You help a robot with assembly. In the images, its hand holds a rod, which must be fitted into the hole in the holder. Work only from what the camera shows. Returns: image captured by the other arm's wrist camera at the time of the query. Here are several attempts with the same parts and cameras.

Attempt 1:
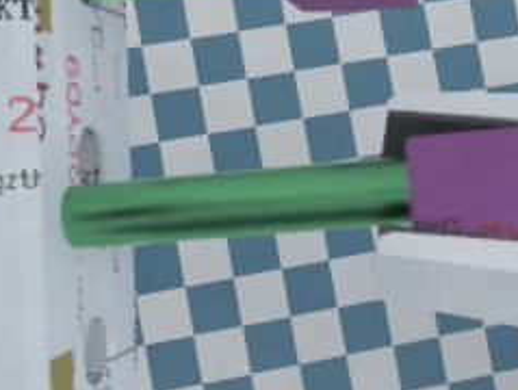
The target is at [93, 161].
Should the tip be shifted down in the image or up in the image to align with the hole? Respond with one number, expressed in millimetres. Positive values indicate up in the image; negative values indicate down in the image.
7.1
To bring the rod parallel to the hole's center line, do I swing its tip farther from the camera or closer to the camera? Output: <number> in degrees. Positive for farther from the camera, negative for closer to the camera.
-1
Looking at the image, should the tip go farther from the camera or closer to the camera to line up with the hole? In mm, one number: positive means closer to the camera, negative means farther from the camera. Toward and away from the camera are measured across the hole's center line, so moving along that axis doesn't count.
-7.4
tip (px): [75, 216]
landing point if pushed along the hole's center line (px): [71, 216]
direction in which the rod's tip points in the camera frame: [-0.98, 0.08, 0.18]

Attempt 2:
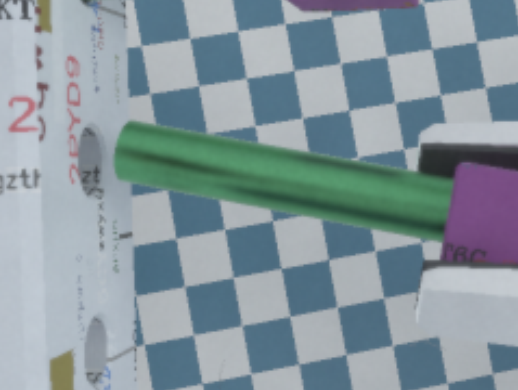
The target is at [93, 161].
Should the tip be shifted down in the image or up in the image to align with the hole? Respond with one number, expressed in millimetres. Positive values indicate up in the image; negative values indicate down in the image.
-1.3
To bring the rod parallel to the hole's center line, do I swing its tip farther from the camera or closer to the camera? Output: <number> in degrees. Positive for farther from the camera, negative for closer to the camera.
-3
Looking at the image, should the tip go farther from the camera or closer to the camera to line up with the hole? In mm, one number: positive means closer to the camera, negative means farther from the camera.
-1.8
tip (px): [127, 150]
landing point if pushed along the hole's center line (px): [87, 151]
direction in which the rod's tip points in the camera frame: [-0.96, -0.18, 0.20]

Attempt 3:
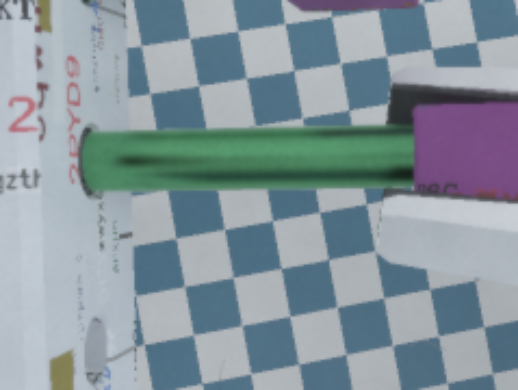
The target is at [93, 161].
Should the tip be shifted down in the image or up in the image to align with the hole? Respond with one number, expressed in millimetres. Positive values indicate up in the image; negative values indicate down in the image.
0.0
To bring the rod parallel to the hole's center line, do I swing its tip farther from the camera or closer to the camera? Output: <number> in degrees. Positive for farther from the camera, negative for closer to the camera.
0
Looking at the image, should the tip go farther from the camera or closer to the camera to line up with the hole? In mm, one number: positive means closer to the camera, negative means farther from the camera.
0.0
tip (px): [94, 161]
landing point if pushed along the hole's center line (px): [93, 161]
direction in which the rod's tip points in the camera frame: [-0.99, 0.01, 0.16]

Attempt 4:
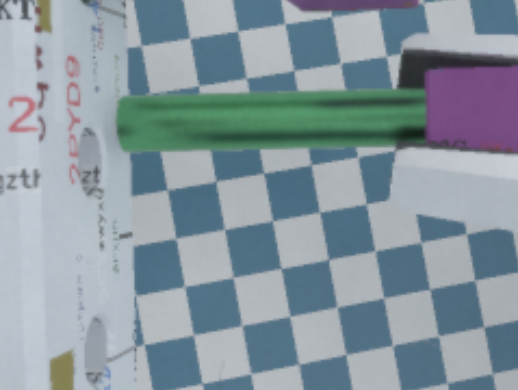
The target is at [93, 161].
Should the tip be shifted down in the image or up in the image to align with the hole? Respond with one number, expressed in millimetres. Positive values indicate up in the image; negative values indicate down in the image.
-5.1
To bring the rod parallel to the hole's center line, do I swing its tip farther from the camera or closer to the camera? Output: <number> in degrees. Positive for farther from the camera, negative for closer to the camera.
3
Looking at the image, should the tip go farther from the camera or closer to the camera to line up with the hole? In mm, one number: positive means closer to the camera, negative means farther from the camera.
11.1
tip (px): [125, 124]
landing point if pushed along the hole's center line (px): [121, 124]
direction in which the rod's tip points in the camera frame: [-0.99, 0.01, 0.11]

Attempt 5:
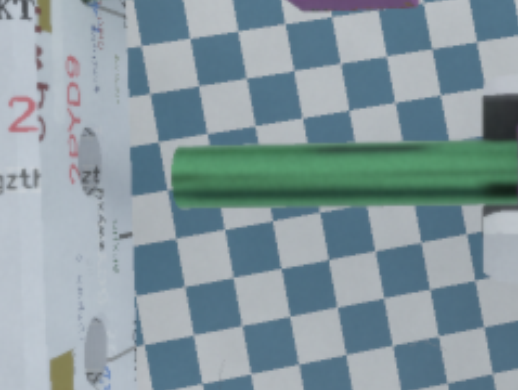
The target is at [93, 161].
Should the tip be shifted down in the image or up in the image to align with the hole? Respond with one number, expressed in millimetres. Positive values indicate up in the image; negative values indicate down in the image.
2.3
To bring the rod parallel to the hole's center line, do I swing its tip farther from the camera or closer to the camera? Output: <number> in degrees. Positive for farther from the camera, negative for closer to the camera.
0
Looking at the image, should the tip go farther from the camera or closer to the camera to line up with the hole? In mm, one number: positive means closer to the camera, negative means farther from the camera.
-1.9
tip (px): [180, 177]
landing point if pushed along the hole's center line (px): [88, 178]
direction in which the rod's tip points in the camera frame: [-0.99, 0.01, 0.16]

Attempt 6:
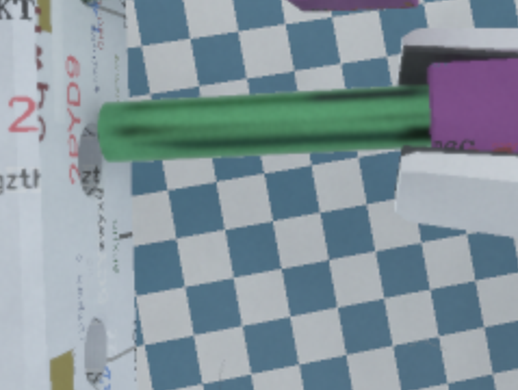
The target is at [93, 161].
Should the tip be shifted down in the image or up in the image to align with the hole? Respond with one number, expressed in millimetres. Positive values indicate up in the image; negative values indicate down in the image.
-3.8
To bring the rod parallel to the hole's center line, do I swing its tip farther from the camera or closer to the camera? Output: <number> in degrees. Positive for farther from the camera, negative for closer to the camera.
1
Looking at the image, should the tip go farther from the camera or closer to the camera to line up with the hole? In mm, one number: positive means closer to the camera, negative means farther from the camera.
1.0
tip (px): [108, 132]
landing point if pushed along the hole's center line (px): [95, 132]
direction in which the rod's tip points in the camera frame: [-0.99, 0.04, 0.14]

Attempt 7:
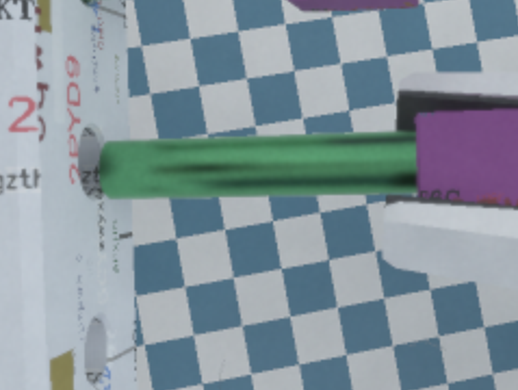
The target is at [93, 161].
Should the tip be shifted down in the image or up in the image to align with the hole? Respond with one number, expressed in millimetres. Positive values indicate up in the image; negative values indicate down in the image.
1.2
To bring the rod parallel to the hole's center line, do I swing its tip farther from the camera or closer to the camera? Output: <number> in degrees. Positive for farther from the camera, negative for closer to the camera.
-4
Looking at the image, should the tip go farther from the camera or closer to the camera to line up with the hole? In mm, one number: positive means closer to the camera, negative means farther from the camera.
4.5
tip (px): [111, 170]
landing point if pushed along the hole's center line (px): [106, 170]
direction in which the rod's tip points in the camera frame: [-0.97, 0.02, 0.23]

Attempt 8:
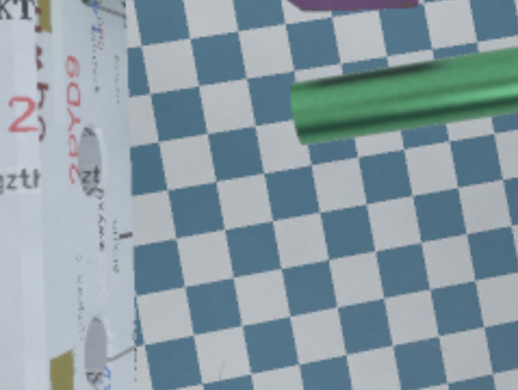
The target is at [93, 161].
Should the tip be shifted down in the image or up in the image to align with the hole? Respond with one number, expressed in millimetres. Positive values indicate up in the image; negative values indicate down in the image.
-5.6
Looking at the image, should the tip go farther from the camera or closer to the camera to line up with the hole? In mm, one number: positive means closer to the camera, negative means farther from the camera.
-1.1
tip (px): [298, 114]
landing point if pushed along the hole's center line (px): [88, 119]
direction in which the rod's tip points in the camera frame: [-0.98, 0.14, 0.16]
